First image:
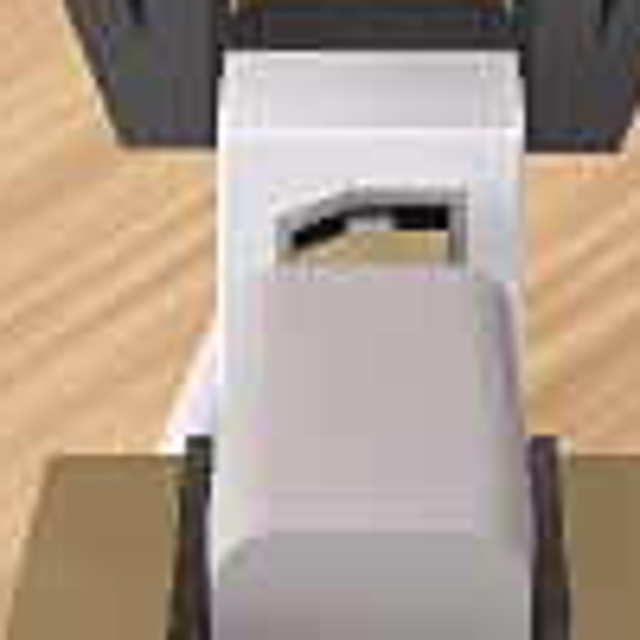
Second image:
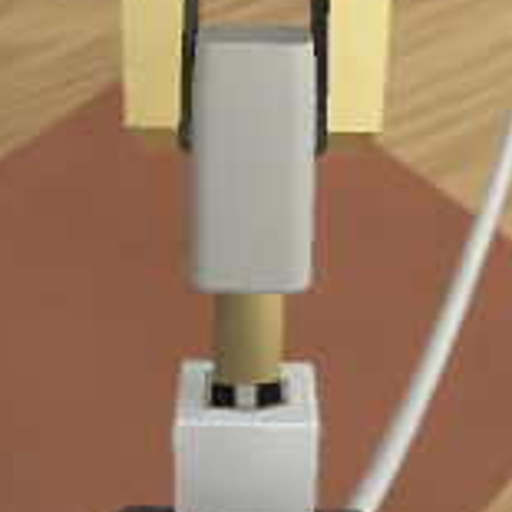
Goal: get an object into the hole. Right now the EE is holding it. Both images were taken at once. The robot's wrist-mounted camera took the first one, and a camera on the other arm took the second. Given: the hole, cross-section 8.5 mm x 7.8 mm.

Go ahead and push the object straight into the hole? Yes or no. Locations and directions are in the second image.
Yes. It's lined up and straight, so push it straight in.
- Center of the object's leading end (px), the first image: (371, 309)
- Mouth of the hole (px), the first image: (371, 289)
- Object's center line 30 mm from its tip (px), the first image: (371, 595)
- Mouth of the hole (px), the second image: (246, 390)
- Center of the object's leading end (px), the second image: (247, 371)
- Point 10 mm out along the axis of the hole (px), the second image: (248, 310)
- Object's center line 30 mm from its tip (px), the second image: (253, 111)
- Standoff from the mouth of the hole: 2.5 mm
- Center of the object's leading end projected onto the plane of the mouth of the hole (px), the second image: (246, 390)
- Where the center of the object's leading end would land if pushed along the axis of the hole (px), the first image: (371, 289)
